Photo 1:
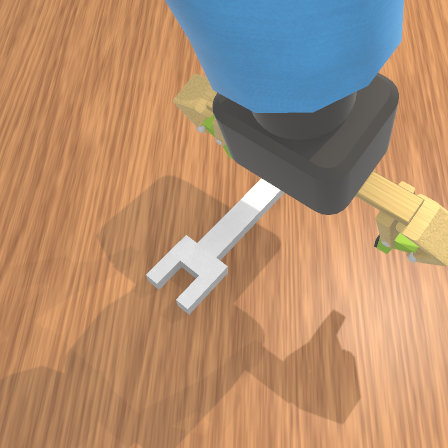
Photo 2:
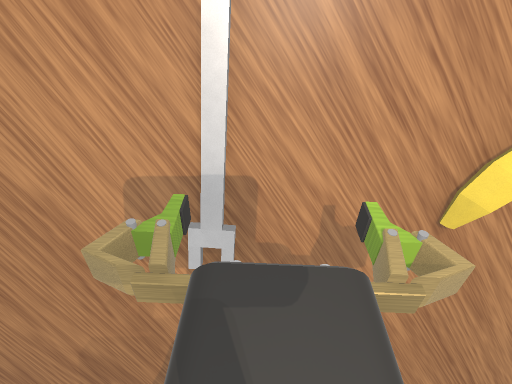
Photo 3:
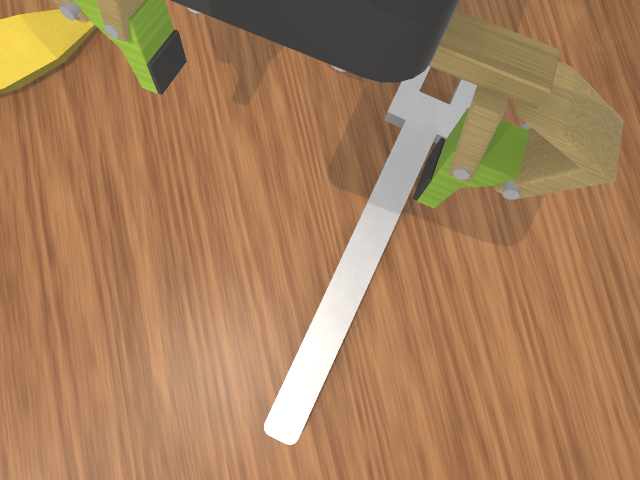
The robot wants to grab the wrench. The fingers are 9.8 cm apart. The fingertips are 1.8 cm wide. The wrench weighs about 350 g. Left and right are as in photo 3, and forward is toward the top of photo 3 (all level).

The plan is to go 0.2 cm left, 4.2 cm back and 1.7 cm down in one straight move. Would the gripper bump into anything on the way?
No
